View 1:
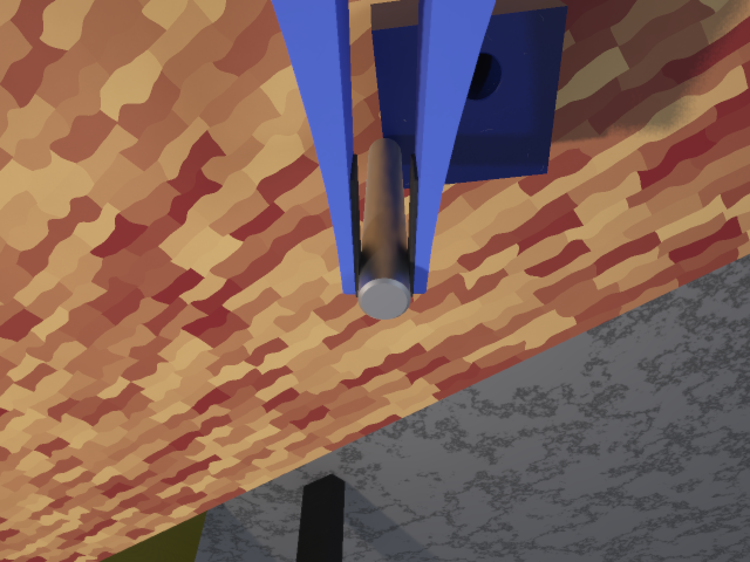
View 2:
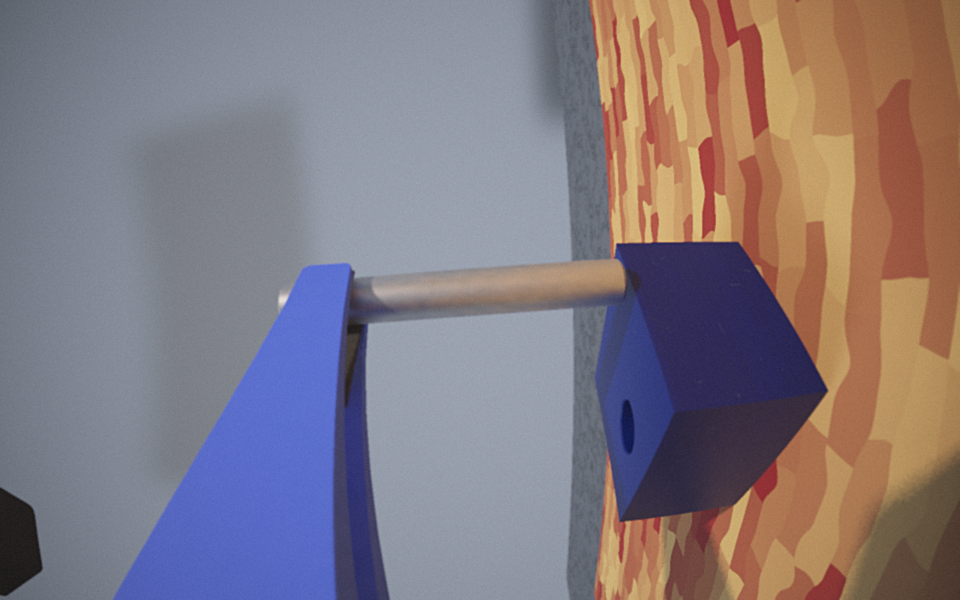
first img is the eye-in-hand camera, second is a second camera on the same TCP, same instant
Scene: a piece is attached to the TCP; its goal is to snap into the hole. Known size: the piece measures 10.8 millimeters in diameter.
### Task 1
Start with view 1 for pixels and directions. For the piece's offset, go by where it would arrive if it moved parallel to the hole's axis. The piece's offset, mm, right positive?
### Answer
-34.4 mm

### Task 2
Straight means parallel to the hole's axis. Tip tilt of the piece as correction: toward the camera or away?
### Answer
As correction, the tip should be tilted 4° toward the camera.

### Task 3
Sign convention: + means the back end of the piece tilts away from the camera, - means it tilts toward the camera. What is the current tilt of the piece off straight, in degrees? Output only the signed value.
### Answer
-4

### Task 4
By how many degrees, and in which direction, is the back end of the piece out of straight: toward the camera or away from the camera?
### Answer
4°, toward the camera

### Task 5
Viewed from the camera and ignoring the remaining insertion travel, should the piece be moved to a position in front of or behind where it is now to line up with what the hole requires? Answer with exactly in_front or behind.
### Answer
in_front

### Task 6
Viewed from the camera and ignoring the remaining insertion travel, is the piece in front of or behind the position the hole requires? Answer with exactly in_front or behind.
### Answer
behind

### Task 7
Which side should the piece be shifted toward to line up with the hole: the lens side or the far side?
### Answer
the lens side
